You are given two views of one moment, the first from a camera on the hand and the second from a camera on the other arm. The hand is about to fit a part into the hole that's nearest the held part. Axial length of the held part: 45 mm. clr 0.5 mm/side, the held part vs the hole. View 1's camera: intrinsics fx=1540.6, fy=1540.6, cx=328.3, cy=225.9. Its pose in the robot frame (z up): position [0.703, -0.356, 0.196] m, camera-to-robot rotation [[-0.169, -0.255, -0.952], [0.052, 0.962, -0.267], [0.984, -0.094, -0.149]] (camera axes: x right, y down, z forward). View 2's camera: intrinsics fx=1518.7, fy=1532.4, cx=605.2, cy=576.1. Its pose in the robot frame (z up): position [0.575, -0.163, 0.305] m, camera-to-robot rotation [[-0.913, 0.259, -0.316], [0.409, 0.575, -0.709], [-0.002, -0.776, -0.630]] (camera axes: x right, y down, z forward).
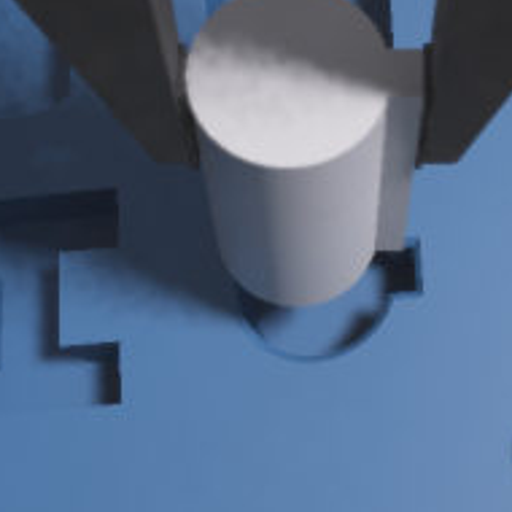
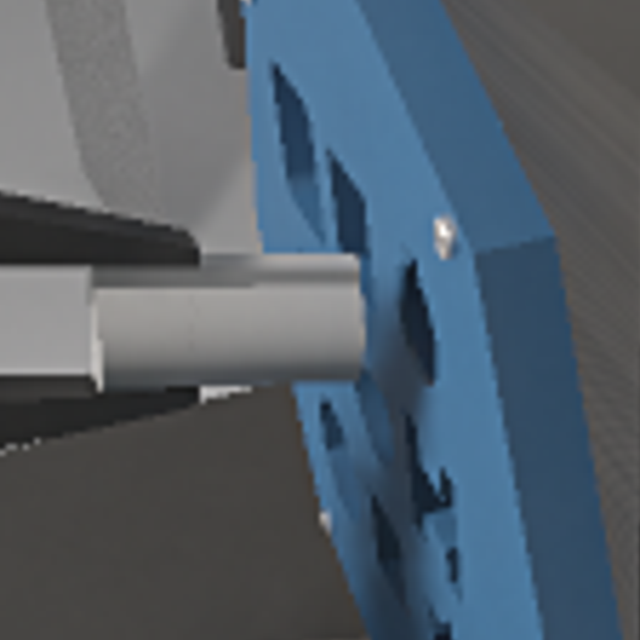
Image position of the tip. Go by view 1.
(297, 230)

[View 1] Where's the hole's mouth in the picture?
(310, 276)

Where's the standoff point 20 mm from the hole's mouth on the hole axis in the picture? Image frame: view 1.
(281, 239)

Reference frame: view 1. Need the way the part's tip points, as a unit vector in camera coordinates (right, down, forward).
[0.00, 0.35, 0.94]

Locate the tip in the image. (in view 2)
(352, 326)

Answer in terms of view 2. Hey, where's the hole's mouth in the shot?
(416, 324)

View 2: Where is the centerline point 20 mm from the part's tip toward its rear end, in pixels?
(242, 328)

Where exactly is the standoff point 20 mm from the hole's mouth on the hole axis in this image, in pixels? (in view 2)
(312, 347)

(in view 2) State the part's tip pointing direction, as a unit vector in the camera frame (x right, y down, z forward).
[0.93, -0.07, 0.36]

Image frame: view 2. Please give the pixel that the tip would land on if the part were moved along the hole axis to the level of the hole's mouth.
(410, 314)

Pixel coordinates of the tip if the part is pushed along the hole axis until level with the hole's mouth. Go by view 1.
(313, 251)

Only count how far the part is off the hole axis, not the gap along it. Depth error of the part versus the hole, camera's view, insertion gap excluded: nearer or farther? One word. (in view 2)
farther

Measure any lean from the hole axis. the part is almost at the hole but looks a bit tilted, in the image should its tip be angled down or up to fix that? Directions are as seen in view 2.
its tip should be angled up.

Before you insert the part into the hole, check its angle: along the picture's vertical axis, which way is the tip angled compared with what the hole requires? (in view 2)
Down

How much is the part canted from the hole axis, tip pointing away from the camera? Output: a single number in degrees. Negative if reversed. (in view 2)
1

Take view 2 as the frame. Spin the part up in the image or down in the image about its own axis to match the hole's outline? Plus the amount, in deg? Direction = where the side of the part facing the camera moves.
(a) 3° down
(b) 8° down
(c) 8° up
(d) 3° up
d

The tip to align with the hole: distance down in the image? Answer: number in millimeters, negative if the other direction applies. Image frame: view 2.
2

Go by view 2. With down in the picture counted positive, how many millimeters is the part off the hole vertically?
-2 mm
